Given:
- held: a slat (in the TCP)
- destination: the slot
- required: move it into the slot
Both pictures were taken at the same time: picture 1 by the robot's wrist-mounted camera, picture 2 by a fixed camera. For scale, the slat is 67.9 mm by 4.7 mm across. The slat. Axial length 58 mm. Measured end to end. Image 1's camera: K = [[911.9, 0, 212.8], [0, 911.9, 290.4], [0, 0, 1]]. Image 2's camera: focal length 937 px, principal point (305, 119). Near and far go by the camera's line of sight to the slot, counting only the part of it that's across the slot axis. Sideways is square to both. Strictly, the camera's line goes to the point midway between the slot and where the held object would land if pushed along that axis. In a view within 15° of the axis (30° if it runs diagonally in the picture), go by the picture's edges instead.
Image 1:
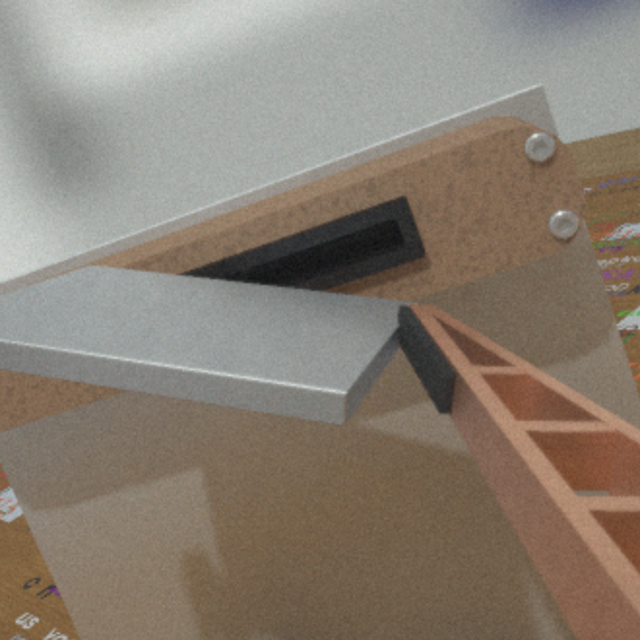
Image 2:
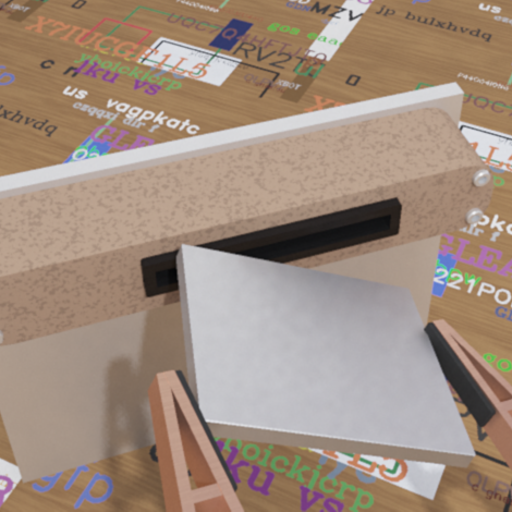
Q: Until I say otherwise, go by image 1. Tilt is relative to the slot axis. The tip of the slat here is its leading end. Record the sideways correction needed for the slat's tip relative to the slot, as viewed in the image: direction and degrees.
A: Left, 12°
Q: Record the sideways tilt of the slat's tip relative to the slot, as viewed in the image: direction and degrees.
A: Right, 12°
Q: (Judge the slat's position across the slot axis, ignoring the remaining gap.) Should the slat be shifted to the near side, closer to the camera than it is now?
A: No
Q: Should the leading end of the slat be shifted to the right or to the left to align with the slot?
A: Left
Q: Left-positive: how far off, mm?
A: -1 mm
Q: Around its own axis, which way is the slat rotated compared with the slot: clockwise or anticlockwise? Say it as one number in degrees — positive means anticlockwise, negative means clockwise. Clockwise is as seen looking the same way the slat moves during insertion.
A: -23
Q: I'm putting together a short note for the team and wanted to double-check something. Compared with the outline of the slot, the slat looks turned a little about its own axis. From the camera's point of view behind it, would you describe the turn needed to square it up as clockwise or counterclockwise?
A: Counterclockwise
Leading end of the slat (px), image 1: (242, 293)
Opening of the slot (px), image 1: (240, 286)
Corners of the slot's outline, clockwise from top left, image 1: (88, 323), (395, 217), (406, 246), (99, 349)
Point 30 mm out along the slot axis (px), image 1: (217, 328)
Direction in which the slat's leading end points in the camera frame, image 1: [0.36, -0.18, 0.92]
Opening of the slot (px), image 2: (277, 249)
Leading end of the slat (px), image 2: (297, 273)
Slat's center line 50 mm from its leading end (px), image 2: (334, 416)
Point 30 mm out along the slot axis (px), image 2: (313, 331)
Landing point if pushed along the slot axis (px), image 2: (285, 246)
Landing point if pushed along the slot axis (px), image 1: (249, 281)
